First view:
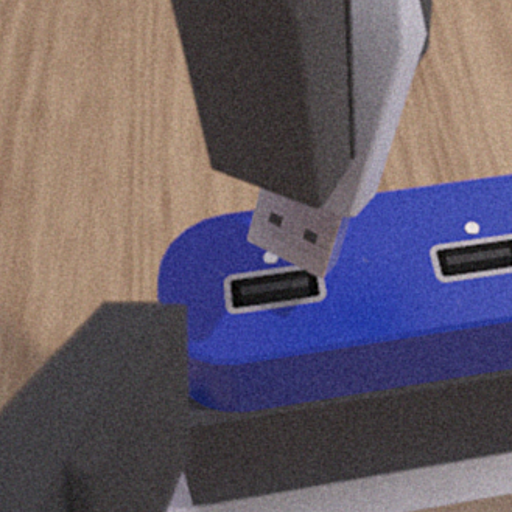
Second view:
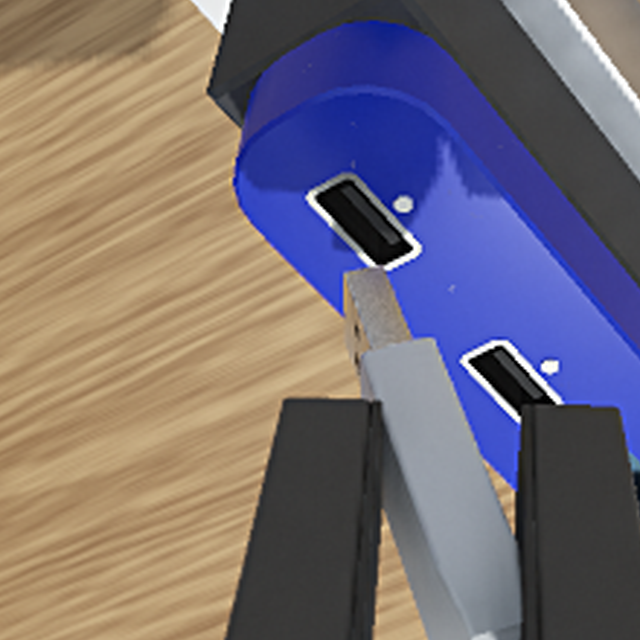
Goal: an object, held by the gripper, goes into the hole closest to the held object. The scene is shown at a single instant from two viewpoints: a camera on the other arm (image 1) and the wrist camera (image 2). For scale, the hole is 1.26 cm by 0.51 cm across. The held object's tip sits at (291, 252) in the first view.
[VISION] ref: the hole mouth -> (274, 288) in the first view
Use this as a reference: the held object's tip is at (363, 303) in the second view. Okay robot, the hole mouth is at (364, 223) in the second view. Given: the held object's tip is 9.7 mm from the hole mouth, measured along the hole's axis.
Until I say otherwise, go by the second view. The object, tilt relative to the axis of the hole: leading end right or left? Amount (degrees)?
Left, 20°

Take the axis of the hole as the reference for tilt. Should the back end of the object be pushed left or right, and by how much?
Left, 20°

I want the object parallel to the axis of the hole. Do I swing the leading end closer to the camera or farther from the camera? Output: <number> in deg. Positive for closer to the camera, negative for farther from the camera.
-6

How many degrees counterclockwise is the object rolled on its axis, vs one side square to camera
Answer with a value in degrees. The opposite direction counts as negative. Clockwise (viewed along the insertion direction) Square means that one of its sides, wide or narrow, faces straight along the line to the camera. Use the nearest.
-13

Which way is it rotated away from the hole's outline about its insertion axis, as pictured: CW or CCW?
CW

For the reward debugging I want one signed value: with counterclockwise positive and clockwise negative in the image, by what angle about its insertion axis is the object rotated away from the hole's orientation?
-36°

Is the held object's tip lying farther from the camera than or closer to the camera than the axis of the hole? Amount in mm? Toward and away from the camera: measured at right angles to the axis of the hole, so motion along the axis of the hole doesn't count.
Farther, 3 mm

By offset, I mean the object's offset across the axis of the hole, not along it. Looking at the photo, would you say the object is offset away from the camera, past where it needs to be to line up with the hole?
Yes
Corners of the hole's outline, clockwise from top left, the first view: (229, 280), (316, 267), (320, 296), (232, 309)
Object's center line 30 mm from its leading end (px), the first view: (343, 65)
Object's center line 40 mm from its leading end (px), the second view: (484, 628)
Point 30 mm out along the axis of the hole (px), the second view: (343, 422)
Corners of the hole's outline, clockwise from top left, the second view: (312, 196), (349, 176), (415, 249), (379, 268)
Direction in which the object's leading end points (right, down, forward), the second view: [-0.32, -0.68, 0.66]
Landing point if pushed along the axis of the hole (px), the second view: (369, 245)
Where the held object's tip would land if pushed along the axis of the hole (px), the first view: (295, 293)
